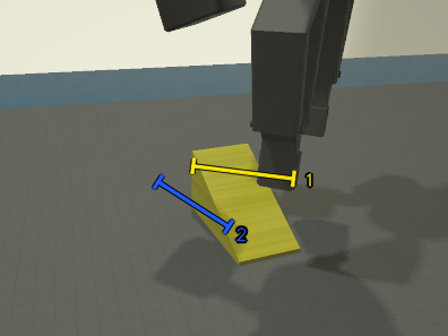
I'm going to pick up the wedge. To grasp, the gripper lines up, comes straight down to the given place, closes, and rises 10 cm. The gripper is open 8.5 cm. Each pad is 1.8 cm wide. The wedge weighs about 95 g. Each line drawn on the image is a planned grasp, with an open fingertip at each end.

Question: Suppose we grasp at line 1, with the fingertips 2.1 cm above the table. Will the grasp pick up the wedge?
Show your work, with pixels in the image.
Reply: Open fingertips: (193, 166) and (293, 178)
Way in: clear.
The fingers overlap it by 2.6 cm from their tips.
They only catch its edge, so the first finger pushes it aside.
Answer: No
